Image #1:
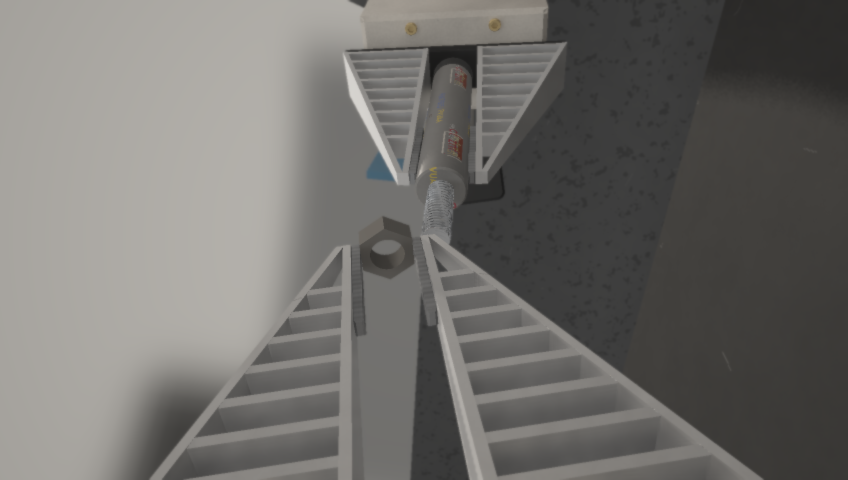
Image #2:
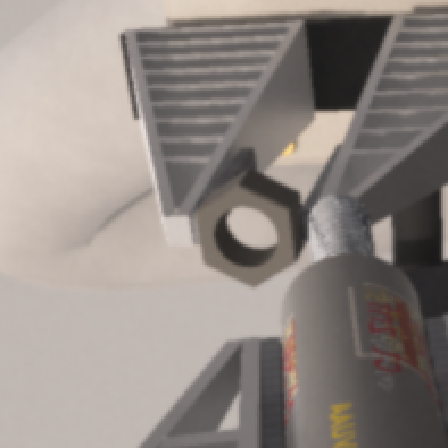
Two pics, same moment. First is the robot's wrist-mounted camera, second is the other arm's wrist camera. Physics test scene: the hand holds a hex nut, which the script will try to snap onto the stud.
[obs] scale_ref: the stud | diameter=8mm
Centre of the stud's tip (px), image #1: (435, 239)
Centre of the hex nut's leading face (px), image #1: (385, 240)
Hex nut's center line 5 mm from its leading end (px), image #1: (386, 250)
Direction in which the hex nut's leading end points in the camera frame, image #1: [-0.13, -0.50, 0.85]
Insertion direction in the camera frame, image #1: [0.08, -0.61, 0.79]
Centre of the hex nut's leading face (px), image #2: (245, 237)
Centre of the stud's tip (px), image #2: (338, 220)
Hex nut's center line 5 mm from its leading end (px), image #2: (254, 224)
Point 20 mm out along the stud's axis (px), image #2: (331, 157)
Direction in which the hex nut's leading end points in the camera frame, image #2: [-0.13, 0.45, -0.88]
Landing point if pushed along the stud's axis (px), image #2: (245, 250)
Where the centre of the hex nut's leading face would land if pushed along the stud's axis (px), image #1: (387, 232)
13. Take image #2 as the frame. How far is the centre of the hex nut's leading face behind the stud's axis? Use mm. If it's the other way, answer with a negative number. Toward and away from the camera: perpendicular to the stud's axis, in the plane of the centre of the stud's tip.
3.7
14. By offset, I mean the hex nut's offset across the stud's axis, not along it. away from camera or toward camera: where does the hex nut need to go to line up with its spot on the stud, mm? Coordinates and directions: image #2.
toward camera, 3.7 mm
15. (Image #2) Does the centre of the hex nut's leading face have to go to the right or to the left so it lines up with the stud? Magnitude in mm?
Right, 12.2 mm
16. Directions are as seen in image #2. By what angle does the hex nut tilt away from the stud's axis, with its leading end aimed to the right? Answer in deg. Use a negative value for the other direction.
-13
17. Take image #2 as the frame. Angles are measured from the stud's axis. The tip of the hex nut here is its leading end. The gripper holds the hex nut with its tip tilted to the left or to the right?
The tip is tilted to the left.
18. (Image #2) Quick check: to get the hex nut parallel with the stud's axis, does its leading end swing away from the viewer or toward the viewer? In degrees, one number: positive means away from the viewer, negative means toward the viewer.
5
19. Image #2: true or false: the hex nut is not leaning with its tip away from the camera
true
